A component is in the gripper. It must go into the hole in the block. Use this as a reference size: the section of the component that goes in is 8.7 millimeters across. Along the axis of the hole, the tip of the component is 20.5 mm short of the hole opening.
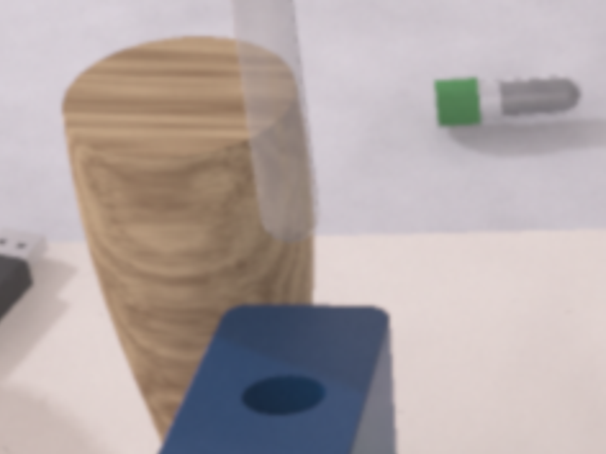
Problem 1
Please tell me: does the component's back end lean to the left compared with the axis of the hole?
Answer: Yes

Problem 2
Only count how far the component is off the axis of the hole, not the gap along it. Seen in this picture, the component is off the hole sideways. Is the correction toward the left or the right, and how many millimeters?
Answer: Toward the left, 3.2 mm

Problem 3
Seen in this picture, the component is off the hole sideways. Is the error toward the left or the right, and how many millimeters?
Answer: Toward the right, 3.2 mm
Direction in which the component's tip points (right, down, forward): [0.05, 0.91, 0.42]

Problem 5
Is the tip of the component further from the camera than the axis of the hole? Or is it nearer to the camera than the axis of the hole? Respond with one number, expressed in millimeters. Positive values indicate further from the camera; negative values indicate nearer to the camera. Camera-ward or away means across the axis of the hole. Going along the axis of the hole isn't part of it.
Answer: +10.6

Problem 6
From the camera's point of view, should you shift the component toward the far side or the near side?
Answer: The near side
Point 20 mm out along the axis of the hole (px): (274, 273)
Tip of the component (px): (293, 238)
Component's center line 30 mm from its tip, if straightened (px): (279, 47)
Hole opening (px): (283, 394)
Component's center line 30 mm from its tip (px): (268, 46)
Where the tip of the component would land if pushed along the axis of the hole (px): (302, 360)
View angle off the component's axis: 67 degrees
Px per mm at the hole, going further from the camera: 3.2
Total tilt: 3 degrees
